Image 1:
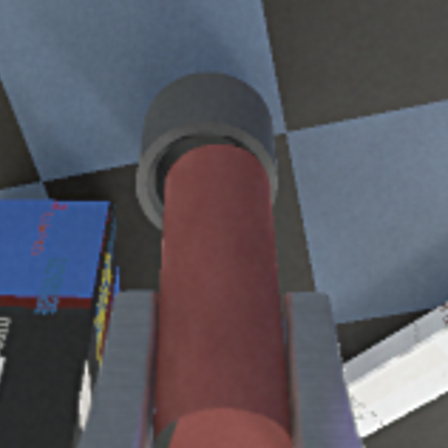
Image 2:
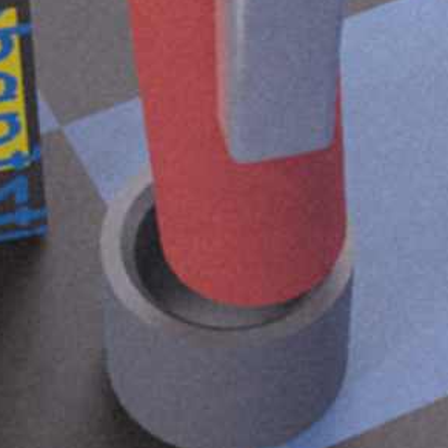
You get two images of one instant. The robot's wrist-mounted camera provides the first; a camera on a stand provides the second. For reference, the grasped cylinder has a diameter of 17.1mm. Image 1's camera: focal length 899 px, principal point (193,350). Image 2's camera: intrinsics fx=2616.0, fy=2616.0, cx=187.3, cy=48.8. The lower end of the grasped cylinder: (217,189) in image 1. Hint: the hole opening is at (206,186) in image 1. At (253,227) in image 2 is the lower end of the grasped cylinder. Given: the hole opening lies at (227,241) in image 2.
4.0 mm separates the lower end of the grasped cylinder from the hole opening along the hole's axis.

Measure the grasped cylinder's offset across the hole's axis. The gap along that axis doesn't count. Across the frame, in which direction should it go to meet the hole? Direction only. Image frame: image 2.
left
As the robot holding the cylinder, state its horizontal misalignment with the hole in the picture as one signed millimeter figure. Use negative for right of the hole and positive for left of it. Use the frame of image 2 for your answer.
-2.3 mm
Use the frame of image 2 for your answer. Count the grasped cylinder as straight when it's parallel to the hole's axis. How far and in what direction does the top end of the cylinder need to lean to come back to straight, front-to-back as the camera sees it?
2° away from the camera
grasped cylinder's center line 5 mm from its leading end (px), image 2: (250,195)
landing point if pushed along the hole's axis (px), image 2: (253,253)
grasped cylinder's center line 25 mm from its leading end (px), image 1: (219,292)
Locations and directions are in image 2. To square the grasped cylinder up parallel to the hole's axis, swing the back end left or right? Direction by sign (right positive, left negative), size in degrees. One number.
+4
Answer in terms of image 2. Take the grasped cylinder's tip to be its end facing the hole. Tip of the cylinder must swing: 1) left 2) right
1
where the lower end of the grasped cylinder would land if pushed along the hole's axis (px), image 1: (217,176)
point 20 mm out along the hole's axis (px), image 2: (228,104)
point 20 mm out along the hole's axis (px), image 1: (204,256)
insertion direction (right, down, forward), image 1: [0.03, -0.67, 0.75]
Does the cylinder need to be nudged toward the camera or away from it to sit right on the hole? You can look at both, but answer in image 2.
Away from it
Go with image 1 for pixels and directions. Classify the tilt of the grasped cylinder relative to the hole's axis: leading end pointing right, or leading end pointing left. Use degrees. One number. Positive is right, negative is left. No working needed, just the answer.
-1
